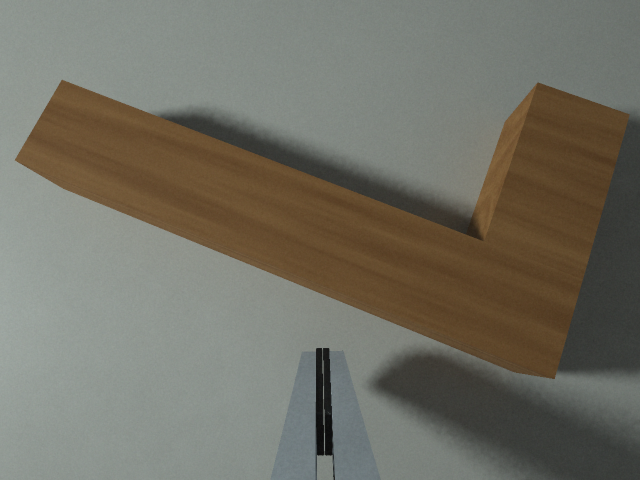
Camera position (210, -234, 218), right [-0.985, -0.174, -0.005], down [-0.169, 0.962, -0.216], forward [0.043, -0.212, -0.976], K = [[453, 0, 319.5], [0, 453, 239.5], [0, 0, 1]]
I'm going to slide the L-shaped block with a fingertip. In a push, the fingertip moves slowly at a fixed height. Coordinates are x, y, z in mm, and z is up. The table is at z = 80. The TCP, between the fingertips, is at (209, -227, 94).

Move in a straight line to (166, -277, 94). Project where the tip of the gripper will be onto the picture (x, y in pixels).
(503, 213)

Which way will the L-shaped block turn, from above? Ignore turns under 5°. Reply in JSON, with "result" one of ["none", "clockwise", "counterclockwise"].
{"result": "counterclockwise"}
